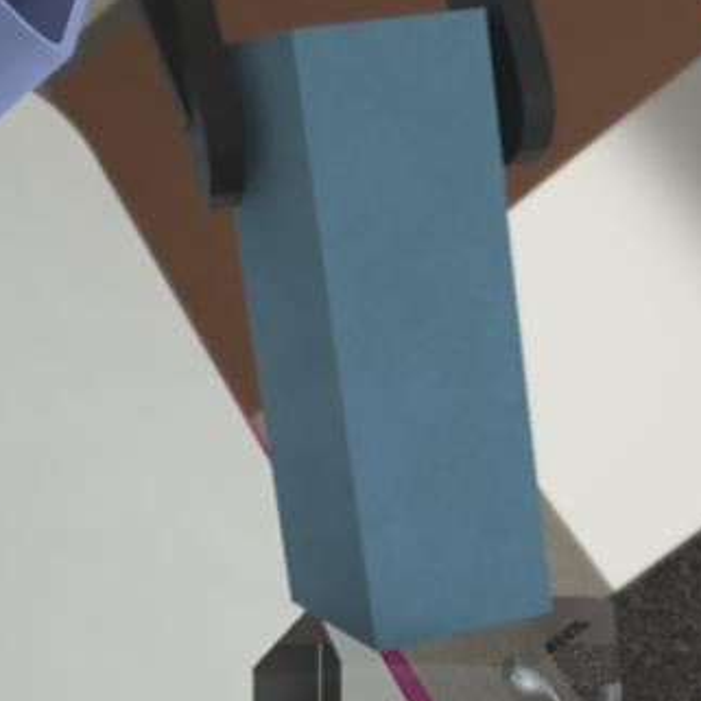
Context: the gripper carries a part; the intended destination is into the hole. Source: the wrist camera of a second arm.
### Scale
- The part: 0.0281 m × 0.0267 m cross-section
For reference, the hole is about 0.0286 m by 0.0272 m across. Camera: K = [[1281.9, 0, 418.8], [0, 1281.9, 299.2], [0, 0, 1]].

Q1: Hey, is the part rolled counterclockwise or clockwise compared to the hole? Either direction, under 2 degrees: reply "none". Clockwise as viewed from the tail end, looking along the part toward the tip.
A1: Counterclockwise
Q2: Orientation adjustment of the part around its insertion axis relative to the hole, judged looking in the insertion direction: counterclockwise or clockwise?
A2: clockwise
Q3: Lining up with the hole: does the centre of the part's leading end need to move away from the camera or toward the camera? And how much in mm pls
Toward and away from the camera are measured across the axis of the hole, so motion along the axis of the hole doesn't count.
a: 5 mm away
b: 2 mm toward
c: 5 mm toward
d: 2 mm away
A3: b
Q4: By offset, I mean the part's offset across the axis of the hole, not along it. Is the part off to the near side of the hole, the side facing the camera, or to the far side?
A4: far
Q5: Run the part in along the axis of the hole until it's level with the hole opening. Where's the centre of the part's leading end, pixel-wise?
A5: (432, 625)
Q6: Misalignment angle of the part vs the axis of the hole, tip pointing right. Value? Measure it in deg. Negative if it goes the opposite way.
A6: 7
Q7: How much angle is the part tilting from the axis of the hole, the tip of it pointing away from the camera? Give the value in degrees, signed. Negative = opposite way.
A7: 10
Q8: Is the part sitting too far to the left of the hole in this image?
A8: Yes
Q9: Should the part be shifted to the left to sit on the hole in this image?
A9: No
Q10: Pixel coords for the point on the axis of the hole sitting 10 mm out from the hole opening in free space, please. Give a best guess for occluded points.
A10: (449, 532)
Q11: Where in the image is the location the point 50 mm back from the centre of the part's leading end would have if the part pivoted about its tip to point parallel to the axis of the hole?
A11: (429, 102)
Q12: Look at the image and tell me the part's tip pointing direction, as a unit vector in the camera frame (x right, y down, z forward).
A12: [0.12, 0.98, 0.17]
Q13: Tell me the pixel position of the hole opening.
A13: (450, 631)
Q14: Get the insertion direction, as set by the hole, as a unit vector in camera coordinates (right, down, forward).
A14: [0.01, 1.00, -0.01]
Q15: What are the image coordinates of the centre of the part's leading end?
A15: (432, 587)
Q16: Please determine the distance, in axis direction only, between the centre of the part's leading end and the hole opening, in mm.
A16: 4 mm
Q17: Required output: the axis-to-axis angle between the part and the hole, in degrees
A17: 12 degrees
